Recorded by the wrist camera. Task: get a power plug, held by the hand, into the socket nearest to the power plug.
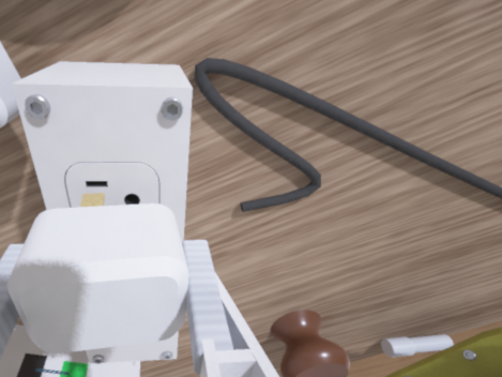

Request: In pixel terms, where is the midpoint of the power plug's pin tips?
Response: [113, 210]

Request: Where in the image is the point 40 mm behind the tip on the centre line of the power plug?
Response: [106, 315]

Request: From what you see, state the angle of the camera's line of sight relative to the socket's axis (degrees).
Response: 32°

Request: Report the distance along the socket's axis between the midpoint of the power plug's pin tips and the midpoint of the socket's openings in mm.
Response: 5 mm

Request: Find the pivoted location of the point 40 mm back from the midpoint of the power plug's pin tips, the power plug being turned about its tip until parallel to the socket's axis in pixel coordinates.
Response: [91, 316]

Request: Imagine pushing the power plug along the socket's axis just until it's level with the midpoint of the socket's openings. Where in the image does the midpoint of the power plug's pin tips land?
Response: [114, 202]

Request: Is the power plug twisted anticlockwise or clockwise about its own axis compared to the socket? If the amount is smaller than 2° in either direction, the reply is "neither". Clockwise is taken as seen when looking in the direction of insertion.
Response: neither

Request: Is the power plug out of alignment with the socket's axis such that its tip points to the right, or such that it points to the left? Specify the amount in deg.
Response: Left, 4°

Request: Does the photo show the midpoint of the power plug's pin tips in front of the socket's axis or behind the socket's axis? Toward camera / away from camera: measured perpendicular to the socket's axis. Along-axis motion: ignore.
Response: Behind

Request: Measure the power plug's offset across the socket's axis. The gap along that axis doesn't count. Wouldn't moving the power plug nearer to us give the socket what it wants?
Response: Yes

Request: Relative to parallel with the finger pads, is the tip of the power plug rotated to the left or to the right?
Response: Left

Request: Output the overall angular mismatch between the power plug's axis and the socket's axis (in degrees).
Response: 4°

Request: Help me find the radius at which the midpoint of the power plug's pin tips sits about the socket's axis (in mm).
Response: 1 mm
